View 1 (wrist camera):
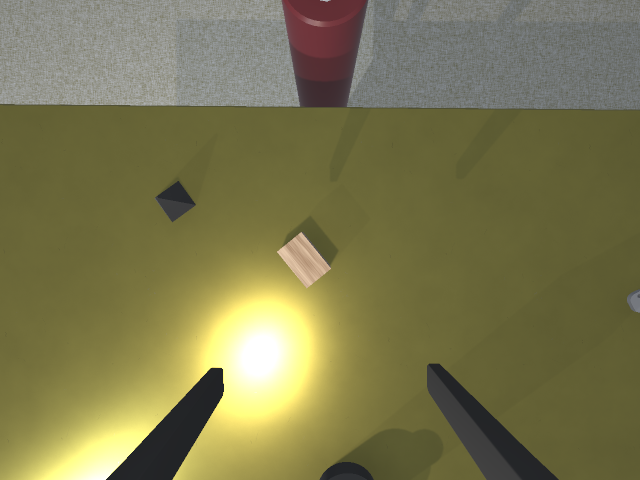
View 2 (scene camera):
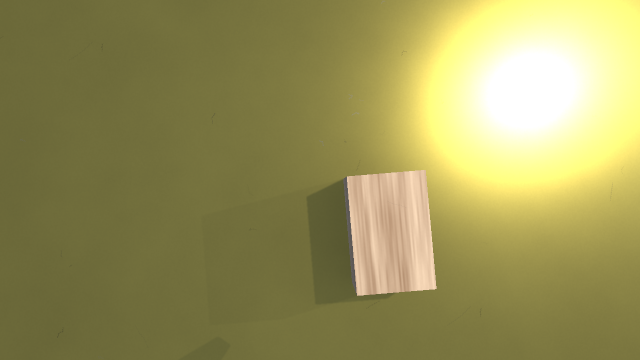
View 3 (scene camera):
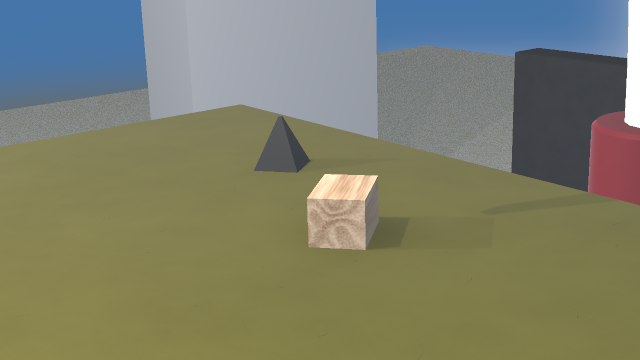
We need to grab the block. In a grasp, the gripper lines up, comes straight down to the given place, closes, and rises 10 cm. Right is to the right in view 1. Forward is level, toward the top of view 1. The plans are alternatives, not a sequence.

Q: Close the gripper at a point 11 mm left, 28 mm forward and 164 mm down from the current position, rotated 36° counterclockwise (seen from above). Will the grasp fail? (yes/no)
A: no

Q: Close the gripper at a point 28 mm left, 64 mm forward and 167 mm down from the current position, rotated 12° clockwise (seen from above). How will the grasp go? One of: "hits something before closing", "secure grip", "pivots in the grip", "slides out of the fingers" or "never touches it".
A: slides out of the fingers

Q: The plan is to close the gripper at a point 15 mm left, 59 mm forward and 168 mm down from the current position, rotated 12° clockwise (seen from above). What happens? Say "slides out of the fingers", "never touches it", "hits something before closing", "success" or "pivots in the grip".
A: slides out of the fingers

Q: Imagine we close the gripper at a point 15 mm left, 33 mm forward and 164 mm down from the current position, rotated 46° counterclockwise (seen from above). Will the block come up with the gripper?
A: Yes.

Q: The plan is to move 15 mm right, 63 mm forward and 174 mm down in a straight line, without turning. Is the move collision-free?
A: No.

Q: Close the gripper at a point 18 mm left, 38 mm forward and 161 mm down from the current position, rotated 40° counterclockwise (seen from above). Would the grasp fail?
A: No

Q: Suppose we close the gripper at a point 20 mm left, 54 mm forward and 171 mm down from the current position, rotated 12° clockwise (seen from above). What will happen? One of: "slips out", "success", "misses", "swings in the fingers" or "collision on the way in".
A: slips out

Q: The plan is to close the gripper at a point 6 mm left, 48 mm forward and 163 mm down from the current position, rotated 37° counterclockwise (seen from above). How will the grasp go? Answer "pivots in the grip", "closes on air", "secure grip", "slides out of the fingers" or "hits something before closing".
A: secure grip

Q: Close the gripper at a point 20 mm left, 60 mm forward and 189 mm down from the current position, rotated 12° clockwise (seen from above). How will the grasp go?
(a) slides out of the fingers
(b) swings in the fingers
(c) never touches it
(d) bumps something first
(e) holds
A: d

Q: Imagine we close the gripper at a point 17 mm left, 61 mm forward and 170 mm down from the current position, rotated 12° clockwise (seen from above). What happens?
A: A finger catches its edge, and pushes it aside.

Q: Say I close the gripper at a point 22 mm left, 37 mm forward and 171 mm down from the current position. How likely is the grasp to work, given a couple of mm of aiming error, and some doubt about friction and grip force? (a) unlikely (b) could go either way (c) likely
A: c
